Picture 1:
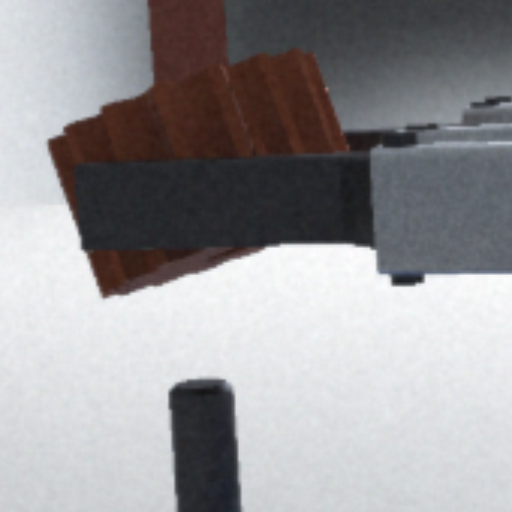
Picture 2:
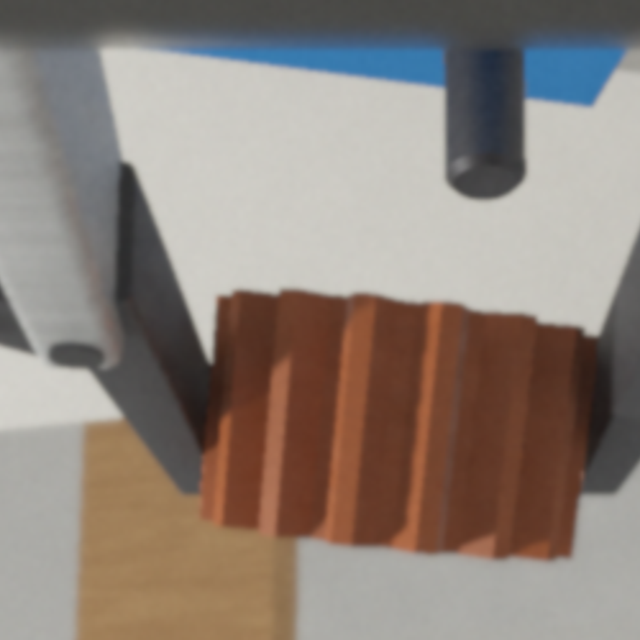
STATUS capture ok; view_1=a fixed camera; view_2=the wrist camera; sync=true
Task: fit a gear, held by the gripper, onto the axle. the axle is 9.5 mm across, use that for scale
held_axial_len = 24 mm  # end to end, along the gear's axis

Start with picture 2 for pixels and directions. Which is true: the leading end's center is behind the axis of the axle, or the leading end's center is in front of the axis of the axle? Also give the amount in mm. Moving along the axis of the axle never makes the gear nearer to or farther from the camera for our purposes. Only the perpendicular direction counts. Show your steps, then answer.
Picture 2: leading end at (409, 319), axle at (485, 183)
Picture 1: leading end at (235, 250), axle at (200, 383)
Let g be the gap along the axis, d the offset away from picture 2's camera, and s the offset to the right in picture 2
s ≈ -8.6 mm
In picture 2 it looks 13.5 mm out along the axis: 0.87 g + 0.5 d + 0.02 s = 13.5
In picture 1 it looks 6.4 mm across the axis (right is positive): -0.96 d - 0.27 s = 6.4
Solving: g = 18.2 mm, d = -4.2 mm
So: in front, 4.2 mm

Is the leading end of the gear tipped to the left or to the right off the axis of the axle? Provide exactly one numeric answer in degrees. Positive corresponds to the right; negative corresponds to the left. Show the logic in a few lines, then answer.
Leading end at (409, 319)
20 mm back along its center line: (389, 504)
If it were straight, that would be at (409, 497)
The difference has a component of 21.7 px to the left
At about 9.15 px/mm, that's 21.7 / 9.15 = 2.4 mm
Its rear end leans asin(2.4 / 20) = 7° that way, so its leading end points to the right
So: +7

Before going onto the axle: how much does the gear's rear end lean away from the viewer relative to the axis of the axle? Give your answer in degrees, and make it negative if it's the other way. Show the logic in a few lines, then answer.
If it were straight, the gear would be seen about 65° from end-on
It's seen about 84° from end-on
Its rear end leans 84 - 65 = 19° away from the viewer, so its leading end points toward the viewer
So: +19
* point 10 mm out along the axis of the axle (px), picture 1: (195, 315)
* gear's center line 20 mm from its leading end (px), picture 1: (189, 123)
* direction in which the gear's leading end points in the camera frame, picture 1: [0.35, 0.94, -0.04]
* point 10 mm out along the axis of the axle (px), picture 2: (486, 266)
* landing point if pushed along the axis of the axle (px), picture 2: (408, 164)
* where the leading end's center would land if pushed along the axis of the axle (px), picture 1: (243, 370)

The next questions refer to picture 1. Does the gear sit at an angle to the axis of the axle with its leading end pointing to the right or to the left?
right

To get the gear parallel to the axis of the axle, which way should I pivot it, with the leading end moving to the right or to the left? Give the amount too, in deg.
left, 16 degrees
